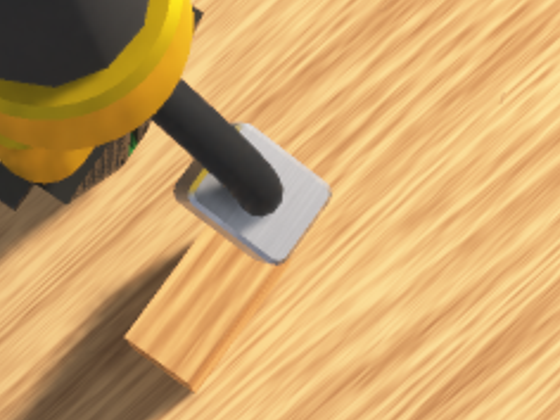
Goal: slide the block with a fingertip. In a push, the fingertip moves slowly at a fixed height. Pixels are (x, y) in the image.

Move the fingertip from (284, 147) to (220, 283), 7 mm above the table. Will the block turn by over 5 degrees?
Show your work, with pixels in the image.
In the image, it goes mostly down.
The center of mass is at (209, 299). Projected to the push's height, it's at (210, 303).
The push's line passes through the center of mass.
Pushing down, through the center of mass, slides it with almost no turn.
Answer: No
